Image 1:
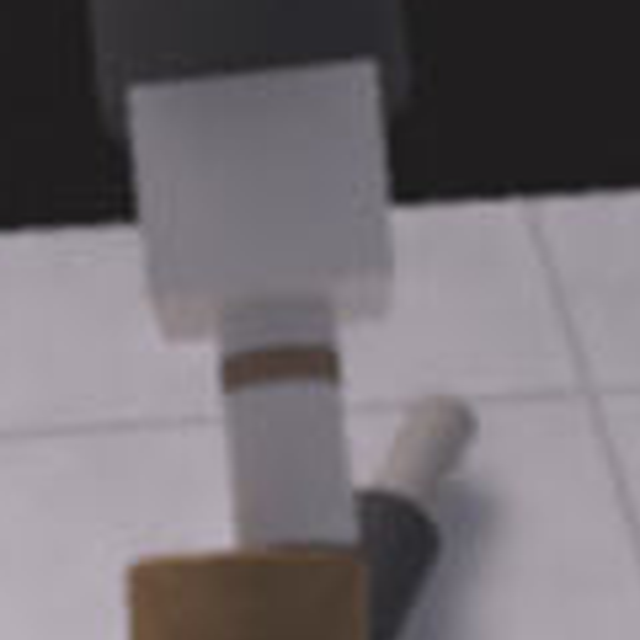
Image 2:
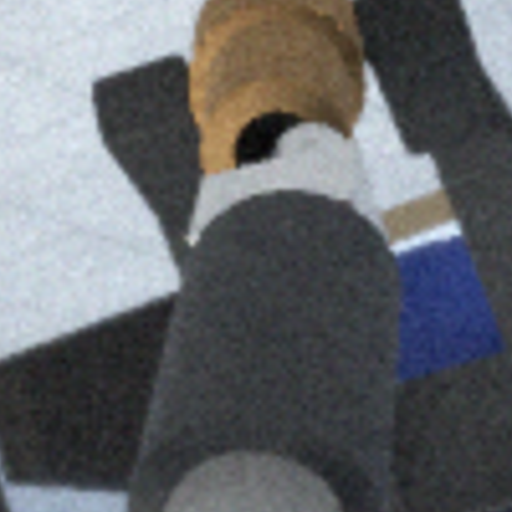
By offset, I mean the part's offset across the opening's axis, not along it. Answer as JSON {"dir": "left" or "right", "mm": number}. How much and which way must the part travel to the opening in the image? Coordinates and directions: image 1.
{"dir": "left", "mm": 3}

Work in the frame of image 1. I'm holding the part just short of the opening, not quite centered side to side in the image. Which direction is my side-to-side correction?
Leftward.

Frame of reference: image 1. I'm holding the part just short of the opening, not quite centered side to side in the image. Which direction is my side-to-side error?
Rightward.

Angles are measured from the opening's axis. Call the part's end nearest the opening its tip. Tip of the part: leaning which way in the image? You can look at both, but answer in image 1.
Right

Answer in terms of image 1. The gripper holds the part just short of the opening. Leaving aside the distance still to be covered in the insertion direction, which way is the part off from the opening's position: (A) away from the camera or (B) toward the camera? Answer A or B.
B

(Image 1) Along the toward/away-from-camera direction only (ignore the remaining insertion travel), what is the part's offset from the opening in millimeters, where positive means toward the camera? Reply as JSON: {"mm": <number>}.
{"mm": 1}

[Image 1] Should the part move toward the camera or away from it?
away
